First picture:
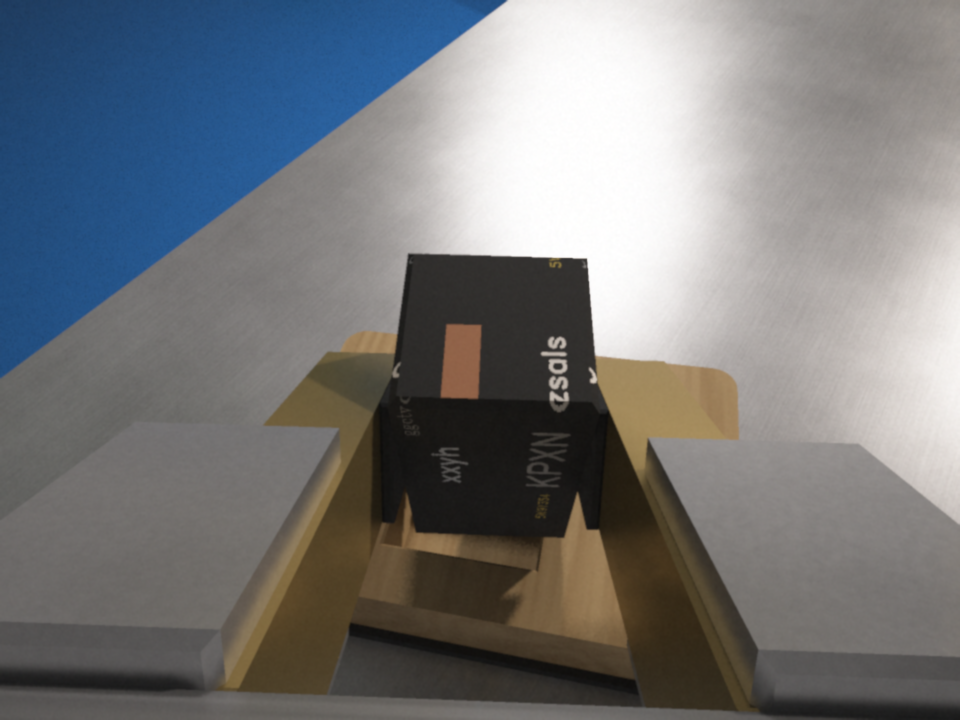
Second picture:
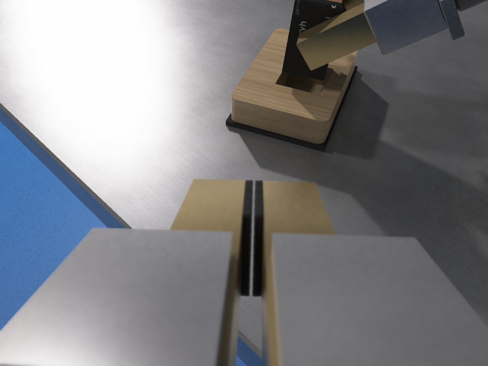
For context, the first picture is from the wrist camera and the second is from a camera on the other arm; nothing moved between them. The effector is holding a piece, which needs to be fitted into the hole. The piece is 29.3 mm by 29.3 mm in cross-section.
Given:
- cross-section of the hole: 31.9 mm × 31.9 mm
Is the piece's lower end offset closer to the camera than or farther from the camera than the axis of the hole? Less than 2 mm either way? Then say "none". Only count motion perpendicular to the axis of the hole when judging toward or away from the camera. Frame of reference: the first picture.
none
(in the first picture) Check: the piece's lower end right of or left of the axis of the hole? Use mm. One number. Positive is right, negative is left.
4.2
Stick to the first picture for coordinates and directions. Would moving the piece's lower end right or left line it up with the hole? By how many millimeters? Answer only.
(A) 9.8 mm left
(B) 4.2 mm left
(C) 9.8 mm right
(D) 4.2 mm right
B
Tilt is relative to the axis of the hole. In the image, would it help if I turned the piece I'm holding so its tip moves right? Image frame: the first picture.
Yes
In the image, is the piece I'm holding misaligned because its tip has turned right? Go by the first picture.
No
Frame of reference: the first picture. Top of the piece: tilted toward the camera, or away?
Toward
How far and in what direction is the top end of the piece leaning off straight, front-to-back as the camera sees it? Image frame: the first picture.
5° toward the camera
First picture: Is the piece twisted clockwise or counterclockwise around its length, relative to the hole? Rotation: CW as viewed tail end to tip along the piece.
counterclockwise
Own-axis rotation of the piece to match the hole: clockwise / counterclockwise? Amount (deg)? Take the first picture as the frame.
clockwise, 10 degrees
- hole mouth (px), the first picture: (474, 485)
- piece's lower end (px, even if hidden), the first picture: (491, 470)
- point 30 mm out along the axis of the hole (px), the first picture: (459, 405)
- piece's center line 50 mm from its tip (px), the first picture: (495, 325)
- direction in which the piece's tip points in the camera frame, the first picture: [0.00, 0.57, 0.82]
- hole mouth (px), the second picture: (304, 76)
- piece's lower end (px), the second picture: (304, 66)
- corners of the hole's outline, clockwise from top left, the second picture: (290, 59), (332, 69), (320, 94), (276, 83)
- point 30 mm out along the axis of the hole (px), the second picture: (310, 37)
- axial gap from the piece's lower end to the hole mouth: 4.8 mm
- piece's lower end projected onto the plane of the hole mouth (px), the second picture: (304, 72)
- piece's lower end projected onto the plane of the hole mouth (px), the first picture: (493, 481)
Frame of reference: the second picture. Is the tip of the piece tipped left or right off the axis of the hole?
left
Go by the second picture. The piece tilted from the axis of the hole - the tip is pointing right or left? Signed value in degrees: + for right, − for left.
-4
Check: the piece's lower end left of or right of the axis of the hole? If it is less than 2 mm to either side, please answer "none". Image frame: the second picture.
none
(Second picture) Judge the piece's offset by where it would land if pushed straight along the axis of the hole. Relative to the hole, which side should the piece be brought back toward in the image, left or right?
Right
